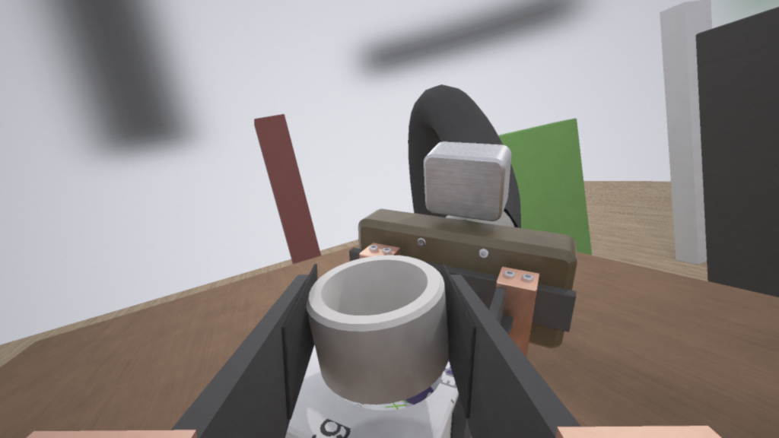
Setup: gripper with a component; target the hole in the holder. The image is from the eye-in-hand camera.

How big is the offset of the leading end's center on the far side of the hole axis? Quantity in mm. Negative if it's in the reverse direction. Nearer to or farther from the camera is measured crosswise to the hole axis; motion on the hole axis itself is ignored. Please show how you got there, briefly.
Leading end at (384, 351), hole at (384, 363)
Gap along the axis ≈ 13.6 mm
Pushed straight in, it lands at (383, 389)
Its miss has a component of 25.4 px towards the camera
Scale that way ≈ 2.24 px/mm
Offset = 25.4 / 2.24 = 11.3 mm
Answer: -11.3
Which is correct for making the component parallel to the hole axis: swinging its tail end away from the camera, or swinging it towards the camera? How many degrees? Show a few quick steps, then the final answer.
Leading end at (384, 351)
20 mm back along its center line: (375, 292)
If it were straight, that would be at (385, 290)
The difference has a component of 1.4 px towards the camera
At about 1.78 px/mm, that's 1.4 / 1.78 = 0.8 mm
Its tail end leans asin(0.8 / 20) = 2° that way, so its leading end points away from the camera
Answer: away, 2°
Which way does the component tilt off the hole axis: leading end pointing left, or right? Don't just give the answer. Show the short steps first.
Leading end at (384, 351)
20 mm back along its center line: (375, 292)
If it were straight, that would be at (385, 290)
The difference has a component of 9.5 px left
At about 3.62 px/mm, that's 9.5 / 3.62 = 2.6 mm
Its tail end leans asin(2.6 / 20) = 7° that way, so its leading end points right
Answer: right
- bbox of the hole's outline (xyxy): [326, 329, 442, 410]
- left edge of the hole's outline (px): (326, 363)
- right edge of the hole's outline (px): (442, 364)
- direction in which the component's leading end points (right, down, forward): [0.12, 0.94, 0.33]
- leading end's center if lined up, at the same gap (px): (385, 328)
